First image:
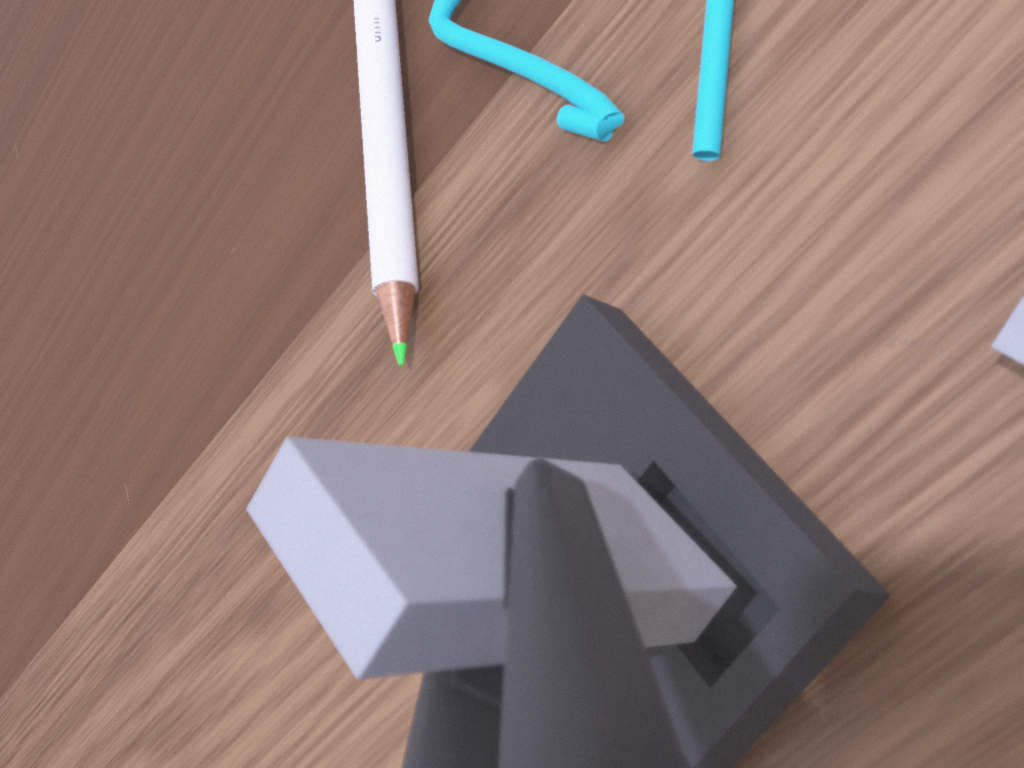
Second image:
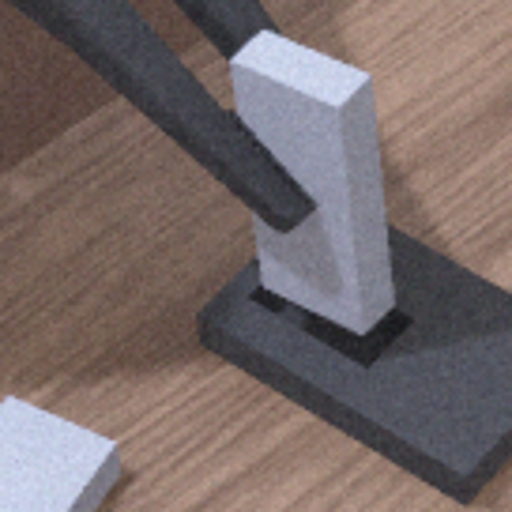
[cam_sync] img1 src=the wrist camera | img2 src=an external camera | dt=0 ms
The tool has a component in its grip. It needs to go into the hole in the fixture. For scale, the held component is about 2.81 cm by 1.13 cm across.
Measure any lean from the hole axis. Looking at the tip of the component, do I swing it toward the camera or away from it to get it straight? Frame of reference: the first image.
Toward
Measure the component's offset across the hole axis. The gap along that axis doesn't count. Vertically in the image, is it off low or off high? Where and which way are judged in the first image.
High
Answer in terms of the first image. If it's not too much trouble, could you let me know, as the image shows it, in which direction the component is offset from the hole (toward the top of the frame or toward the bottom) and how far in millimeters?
Toward the top of the frame, 2 mm
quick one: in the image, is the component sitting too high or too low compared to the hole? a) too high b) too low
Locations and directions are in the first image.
a
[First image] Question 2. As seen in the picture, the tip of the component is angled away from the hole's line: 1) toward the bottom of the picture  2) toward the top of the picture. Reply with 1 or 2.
2
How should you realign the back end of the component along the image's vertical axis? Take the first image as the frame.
Tilt it up
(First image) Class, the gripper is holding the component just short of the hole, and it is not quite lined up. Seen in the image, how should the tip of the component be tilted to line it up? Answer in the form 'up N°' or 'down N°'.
down 6°
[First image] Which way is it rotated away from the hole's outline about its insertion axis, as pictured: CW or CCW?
CCW
